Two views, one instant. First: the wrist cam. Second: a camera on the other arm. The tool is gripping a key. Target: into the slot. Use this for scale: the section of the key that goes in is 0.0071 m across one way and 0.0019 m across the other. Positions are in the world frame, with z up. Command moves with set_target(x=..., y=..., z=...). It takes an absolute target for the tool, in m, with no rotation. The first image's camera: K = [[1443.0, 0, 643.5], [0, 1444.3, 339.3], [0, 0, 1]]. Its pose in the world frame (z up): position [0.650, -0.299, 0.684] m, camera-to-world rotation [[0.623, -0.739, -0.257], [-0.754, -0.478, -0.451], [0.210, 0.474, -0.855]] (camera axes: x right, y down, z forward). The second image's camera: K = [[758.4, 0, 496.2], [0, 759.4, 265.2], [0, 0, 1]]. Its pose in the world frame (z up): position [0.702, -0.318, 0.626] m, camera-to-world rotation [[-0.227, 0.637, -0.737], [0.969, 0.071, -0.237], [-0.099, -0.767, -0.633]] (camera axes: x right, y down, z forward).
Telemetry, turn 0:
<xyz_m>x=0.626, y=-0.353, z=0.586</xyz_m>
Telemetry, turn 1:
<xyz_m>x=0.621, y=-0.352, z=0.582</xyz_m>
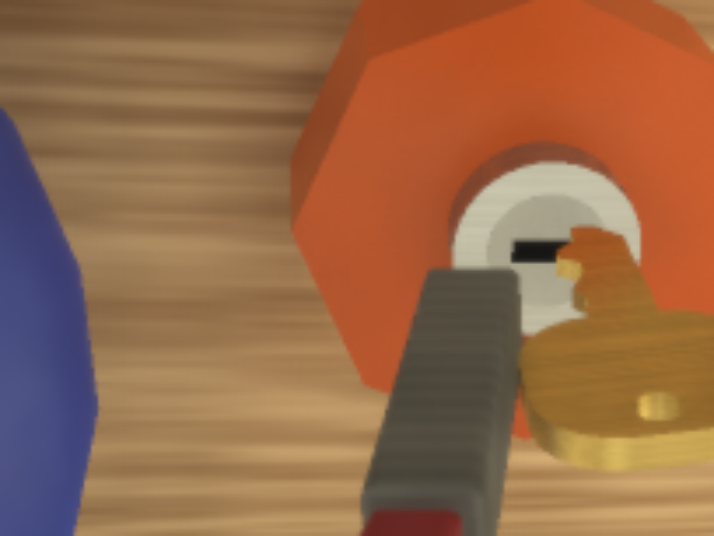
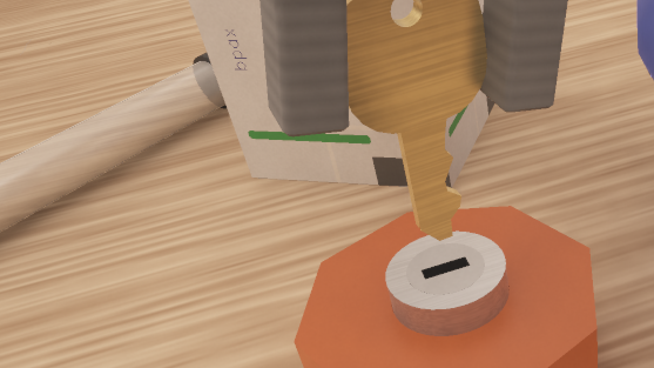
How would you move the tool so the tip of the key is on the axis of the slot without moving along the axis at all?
set_target(x=0.614, y=-0.355, z=0.582)
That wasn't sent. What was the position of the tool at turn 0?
x=0.626, y=-0.353, z=0.586
